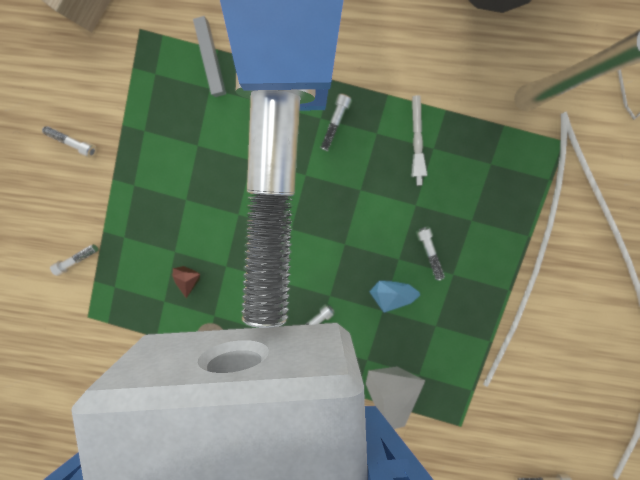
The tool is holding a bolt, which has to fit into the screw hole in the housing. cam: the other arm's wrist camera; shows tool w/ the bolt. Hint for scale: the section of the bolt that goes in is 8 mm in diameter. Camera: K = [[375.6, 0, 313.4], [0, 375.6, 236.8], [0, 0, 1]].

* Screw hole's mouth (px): x=233, y=355
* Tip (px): x=264, y=319
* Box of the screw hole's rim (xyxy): [206, 343, 261, 368]
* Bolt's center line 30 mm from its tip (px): x=273, y=141
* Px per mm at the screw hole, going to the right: 6.6
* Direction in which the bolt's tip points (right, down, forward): [-0.07, 0.99, 0.15]
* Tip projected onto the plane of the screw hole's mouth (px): x=265, y=335
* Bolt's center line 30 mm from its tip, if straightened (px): x=249, y=140

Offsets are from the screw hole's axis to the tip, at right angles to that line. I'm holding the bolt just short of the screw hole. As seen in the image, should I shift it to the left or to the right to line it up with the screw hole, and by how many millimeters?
To the left, 5.4 mm

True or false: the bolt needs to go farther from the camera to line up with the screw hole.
False

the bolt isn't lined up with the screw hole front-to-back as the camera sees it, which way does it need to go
forward, toward the camera

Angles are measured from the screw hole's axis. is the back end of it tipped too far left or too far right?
right
